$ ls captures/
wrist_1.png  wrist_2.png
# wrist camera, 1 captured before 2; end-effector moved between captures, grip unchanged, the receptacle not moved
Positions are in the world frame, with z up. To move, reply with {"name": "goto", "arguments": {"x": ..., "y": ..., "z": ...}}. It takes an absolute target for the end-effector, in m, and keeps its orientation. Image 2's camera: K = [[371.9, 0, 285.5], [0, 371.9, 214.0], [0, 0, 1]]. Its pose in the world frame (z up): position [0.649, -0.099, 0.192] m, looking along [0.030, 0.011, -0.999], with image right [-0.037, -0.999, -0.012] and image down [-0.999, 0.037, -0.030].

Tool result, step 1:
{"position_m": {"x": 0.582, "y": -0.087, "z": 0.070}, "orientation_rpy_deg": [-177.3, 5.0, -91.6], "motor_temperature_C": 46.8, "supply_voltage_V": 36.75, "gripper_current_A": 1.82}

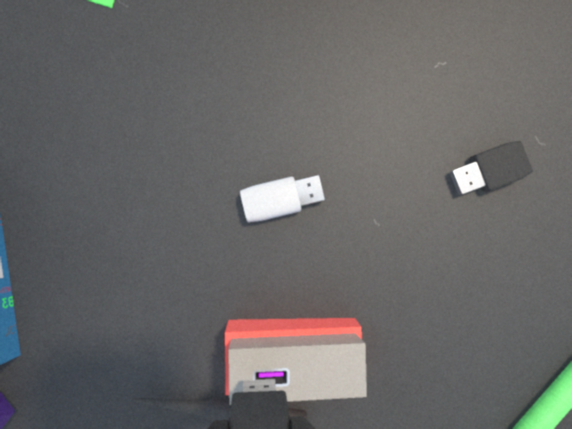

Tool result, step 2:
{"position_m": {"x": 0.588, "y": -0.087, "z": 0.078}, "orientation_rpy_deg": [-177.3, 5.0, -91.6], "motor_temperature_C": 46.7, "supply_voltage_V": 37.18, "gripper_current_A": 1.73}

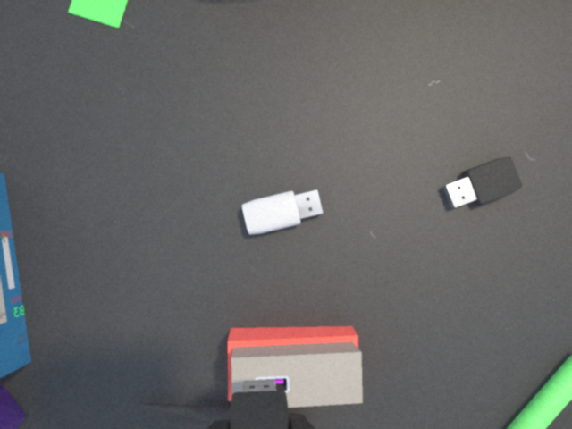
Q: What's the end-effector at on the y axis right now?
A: -0.087
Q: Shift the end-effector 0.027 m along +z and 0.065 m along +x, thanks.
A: {"name": "goto", "arguments": {"x": 0.653, "y": -0.087, "z": 0.105}}
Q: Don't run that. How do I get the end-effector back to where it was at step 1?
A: {"name": "goto", "arguments": {"x": 0.582, "y": -0.087, "z": 0.070}}
